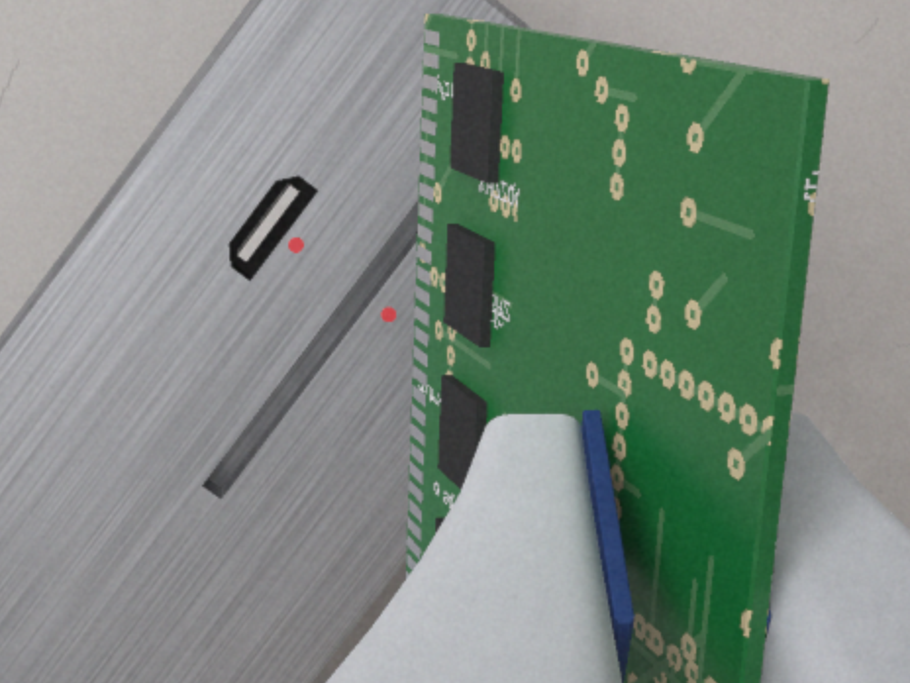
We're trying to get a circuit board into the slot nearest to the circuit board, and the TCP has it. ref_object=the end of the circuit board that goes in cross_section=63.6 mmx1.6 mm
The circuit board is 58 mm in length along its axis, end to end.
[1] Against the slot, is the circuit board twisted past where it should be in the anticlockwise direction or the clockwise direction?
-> anticlockwise
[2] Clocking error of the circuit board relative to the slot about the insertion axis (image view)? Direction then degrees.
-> CCW 38 deg
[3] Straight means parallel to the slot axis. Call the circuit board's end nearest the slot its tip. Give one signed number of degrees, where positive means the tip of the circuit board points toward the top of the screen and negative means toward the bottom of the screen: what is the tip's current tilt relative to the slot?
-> 8
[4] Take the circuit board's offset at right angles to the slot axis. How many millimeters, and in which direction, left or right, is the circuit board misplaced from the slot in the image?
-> 1.7 mm, right
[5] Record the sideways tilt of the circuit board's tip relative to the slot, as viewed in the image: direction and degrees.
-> Left, 14°
